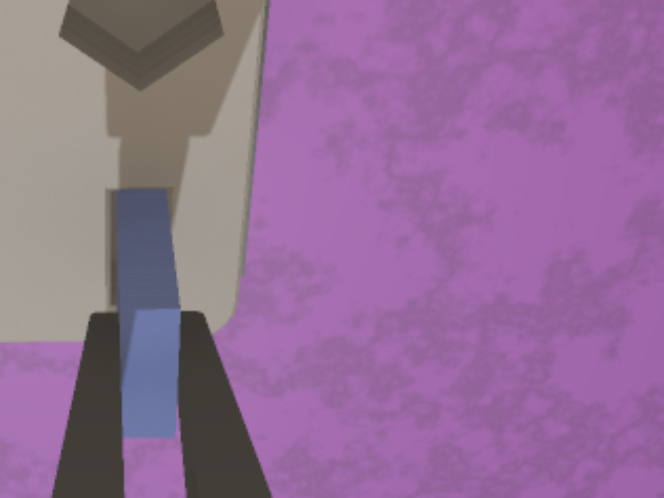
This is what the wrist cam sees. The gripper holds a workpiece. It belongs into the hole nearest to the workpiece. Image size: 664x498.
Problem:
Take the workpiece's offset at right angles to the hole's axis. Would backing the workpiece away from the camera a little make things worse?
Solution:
No
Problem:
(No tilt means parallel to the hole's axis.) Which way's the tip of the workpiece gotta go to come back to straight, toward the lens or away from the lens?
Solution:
Toward
